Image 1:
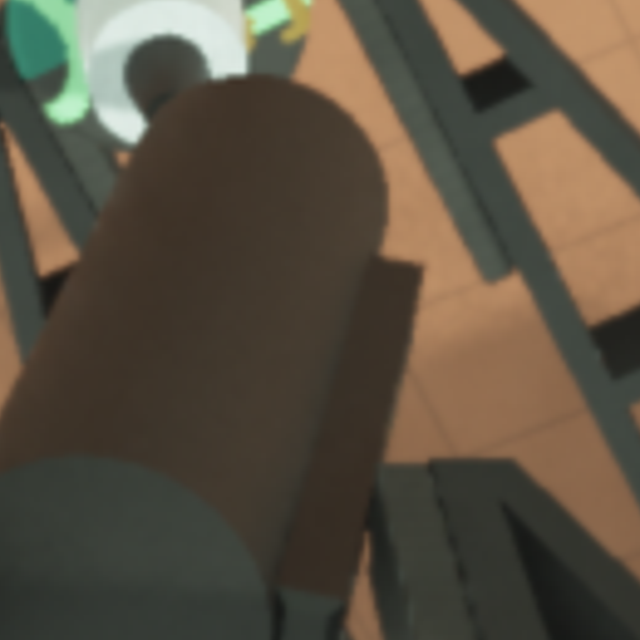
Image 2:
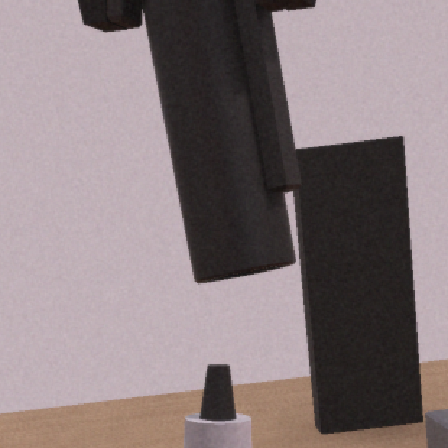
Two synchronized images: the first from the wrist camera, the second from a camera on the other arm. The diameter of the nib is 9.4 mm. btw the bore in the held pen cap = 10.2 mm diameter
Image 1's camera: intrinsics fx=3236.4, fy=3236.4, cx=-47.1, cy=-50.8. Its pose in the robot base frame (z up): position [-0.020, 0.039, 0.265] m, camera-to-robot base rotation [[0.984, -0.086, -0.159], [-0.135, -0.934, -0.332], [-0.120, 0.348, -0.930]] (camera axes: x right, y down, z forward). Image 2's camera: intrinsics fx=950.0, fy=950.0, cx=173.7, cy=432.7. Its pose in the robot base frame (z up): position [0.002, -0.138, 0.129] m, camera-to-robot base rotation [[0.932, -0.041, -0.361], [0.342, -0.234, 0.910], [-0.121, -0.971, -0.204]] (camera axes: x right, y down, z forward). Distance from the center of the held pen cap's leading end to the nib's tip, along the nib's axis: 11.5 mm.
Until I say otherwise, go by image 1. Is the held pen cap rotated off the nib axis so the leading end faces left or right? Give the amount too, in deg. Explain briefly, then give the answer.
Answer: Leading end at (257, 196)
30 mm back along its center line: (150, 474)
If it were straight, that would be at (313, 472)
The difference has a component of 160.6 px left
At about 25.71 px/mm, that's 160.6 / 25.71 = 6.2 mm
Its tail end leans asin(6.2 / 30) = 12° that way, so its leading end points right
=> Right, 12°

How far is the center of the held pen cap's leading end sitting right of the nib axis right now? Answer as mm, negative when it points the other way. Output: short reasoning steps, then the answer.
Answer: Leading end at (257, 196), nib at (172, 117)
Gap along the axis ≈ 11.5 mm
Pushed straight on, it lands at (241, 116)
Its miss has a component of 68.0 px right
Scale that way ≈ 19.61 px/mm
Offset = 68.0 / 19.61 = 3.5 mm
=> 3.5
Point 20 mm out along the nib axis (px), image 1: (193, 265)
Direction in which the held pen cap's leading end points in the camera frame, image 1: [0.23, -0.29, 0.93]
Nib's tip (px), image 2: (218, 365)
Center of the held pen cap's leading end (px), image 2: (245, 273)
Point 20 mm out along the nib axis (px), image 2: (220, 202)
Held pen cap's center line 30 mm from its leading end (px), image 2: (199, 24)
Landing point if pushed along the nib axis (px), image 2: (244, 366)

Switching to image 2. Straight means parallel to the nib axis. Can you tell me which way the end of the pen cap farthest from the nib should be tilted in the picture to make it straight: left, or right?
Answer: Right

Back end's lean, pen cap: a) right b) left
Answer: b
